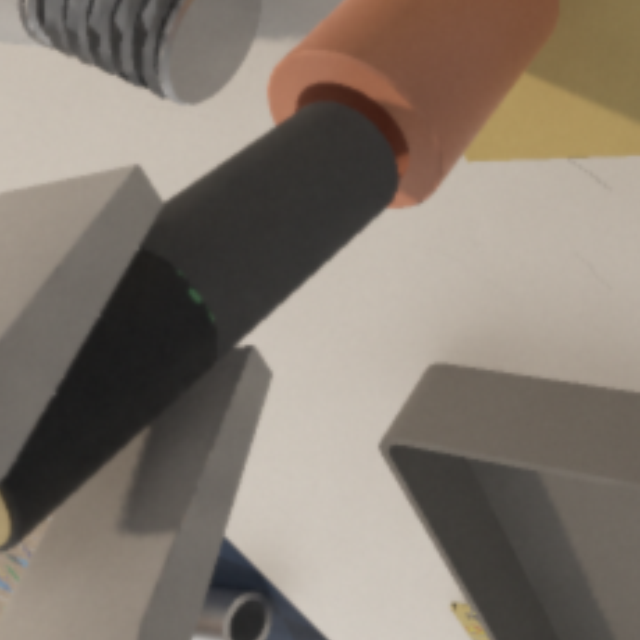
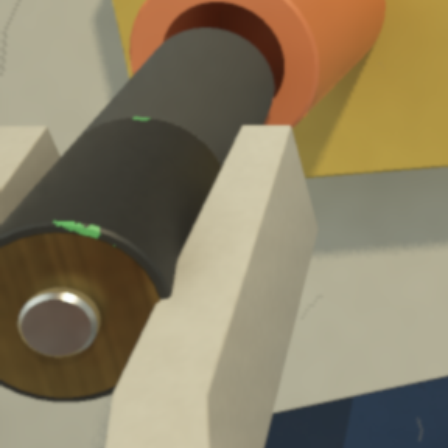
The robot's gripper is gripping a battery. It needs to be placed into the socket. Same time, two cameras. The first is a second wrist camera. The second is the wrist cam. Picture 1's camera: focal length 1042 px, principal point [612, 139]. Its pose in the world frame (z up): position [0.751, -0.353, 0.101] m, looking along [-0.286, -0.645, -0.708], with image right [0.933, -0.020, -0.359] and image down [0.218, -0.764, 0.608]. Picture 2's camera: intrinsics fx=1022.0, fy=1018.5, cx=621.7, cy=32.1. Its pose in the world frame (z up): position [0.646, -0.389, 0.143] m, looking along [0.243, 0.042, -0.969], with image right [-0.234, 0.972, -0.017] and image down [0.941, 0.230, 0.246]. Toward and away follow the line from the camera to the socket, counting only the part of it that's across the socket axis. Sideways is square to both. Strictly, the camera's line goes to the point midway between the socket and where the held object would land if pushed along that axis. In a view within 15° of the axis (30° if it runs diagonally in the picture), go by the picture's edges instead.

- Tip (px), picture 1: [344, 158]
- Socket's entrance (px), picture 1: [352, 135]
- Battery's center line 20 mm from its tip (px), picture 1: [222, 255]
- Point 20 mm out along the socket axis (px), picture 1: [245, 255]
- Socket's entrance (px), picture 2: [223, 61]
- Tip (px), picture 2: [210, 86]
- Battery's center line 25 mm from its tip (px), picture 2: [155, 172]
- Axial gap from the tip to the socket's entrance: 4 mm
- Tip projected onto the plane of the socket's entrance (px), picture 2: [224, 75]
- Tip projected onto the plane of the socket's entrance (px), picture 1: [364, 135]
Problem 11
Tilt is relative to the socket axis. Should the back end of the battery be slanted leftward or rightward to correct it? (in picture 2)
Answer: It should be slanted leftward.
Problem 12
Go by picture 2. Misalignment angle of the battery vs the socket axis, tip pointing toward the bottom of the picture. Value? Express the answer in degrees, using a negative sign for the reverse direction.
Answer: -2
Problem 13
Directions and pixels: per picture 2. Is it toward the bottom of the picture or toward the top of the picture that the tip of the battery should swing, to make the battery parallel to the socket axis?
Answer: Down
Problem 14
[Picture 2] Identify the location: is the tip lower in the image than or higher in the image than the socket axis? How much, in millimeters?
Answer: 2 mm lower
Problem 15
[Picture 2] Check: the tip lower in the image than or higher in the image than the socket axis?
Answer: Lower
